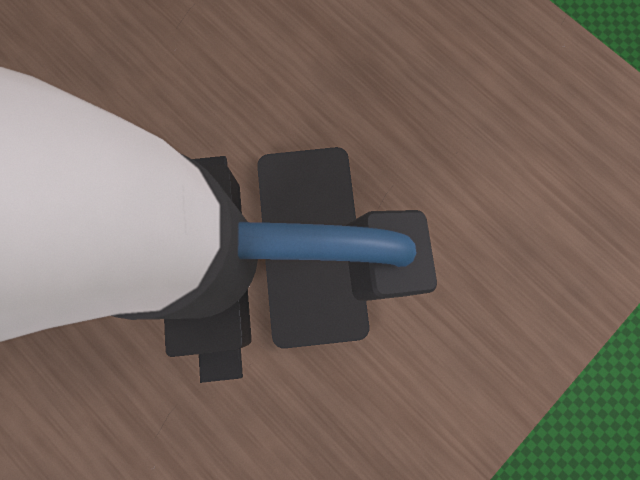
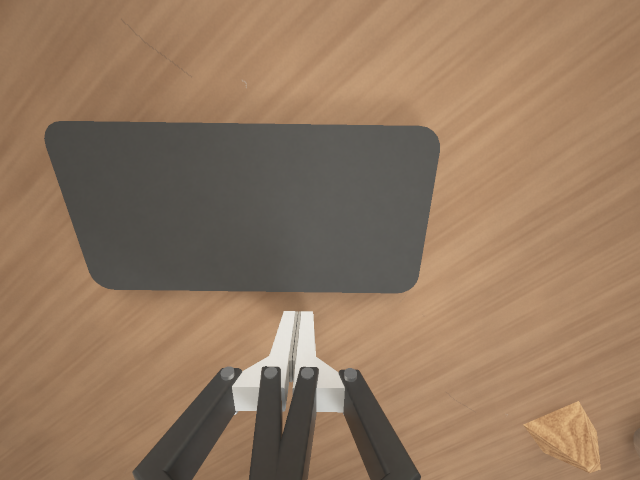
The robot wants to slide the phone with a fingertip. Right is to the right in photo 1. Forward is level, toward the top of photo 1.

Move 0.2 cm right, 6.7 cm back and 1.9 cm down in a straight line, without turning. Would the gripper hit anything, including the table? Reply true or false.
true
